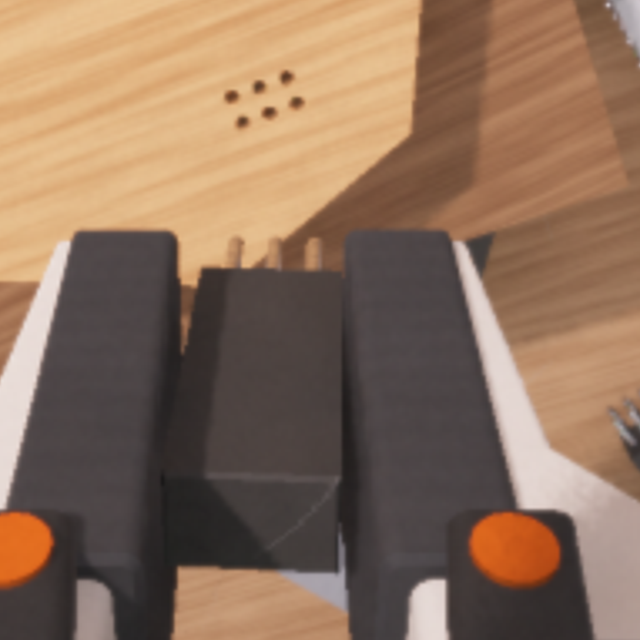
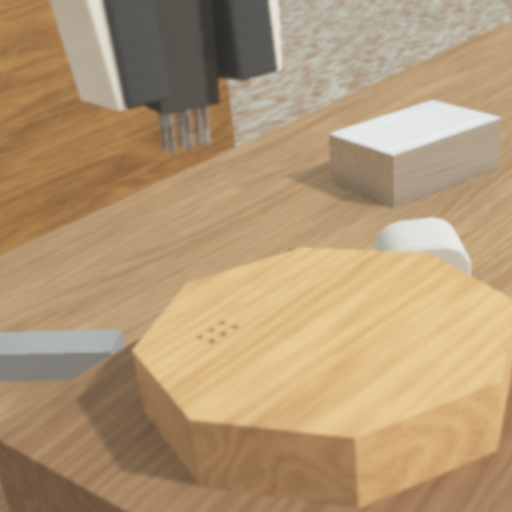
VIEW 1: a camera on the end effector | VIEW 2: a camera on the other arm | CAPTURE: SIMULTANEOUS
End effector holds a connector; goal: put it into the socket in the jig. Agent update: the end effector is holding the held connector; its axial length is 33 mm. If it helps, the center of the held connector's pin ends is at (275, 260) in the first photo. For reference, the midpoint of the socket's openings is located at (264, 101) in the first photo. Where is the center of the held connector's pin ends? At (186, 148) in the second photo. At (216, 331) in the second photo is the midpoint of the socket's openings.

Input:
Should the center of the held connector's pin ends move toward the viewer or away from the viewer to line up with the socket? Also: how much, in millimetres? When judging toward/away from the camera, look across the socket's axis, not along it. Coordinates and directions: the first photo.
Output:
0.2 mm away
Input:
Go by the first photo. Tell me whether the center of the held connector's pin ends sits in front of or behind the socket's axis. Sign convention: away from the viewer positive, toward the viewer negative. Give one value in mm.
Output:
-0.2
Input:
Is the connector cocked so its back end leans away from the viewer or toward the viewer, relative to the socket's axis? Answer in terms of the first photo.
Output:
away
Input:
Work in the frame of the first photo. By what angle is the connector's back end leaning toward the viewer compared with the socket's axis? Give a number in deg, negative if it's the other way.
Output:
-2
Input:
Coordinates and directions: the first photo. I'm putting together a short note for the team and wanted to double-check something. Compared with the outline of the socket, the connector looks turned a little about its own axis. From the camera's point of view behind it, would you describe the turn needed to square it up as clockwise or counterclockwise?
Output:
Counterclockwise
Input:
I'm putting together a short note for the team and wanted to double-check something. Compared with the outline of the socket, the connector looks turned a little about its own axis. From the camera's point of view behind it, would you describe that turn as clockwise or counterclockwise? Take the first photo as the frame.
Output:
Clockwise
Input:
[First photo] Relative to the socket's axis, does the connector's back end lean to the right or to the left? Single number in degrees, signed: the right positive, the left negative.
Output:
-3
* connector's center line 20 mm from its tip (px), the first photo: (262, 400)
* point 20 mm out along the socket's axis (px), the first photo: (265, 171)
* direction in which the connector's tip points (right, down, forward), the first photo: [0.06, -0.40, 0.91]
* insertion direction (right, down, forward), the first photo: [0.00, -0.37, 0.93]
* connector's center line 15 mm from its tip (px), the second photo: (178, 64)
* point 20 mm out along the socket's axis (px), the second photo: (203, 244)
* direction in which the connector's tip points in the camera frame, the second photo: [0.08, 0.86, 0.50]
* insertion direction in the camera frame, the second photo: [0.12, 0.83, 0.55]
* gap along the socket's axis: 39.6 mm
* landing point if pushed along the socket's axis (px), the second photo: (213, 333)
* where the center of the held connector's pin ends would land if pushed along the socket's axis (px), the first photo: (272, 99)
